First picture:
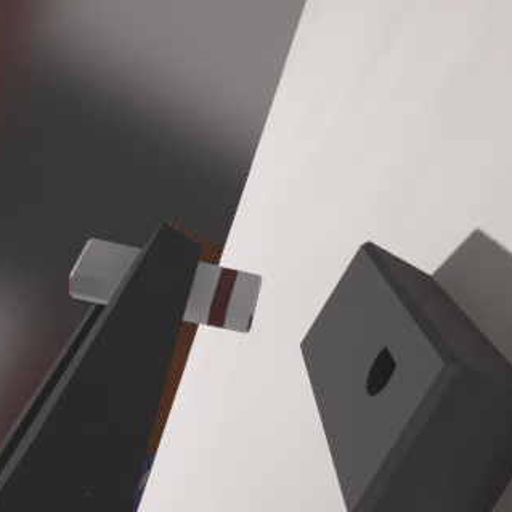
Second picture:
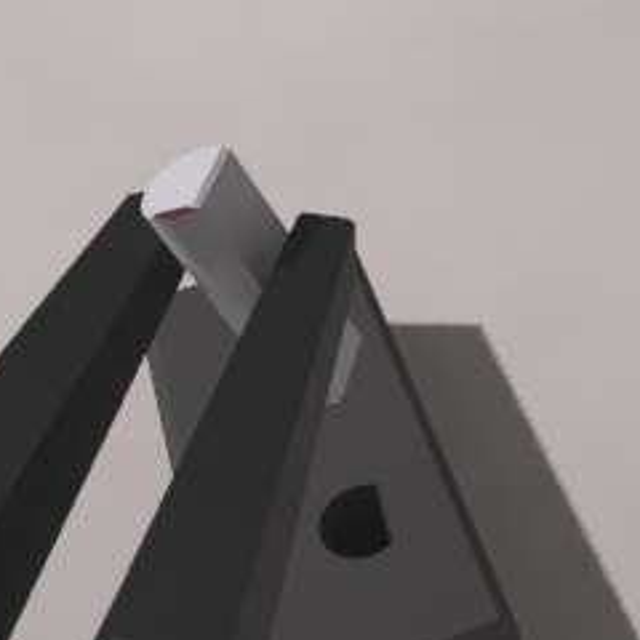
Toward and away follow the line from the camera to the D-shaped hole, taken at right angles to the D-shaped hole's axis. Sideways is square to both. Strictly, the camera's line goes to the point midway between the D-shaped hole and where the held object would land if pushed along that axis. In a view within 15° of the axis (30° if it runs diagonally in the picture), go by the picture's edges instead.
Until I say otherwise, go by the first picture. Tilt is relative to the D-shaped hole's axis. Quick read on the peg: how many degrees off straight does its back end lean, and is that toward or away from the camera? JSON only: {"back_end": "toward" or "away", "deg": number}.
{"back_end": "away", "deg": 13}

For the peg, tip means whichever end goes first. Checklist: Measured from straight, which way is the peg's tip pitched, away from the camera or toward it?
The tip is pitched 13° toward the camera.

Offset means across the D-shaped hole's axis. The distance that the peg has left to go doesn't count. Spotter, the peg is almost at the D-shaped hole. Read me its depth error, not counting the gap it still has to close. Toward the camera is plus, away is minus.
-0.7 mm

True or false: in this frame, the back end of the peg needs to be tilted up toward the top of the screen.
True

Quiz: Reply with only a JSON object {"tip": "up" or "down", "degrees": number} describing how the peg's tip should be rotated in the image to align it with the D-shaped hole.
{"tip": "down", "degrees": 14}

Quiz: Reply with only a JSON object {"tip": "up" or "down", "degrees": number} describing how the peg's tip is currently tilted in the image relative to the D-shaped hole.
{"tip": "up", "degrees": 14}
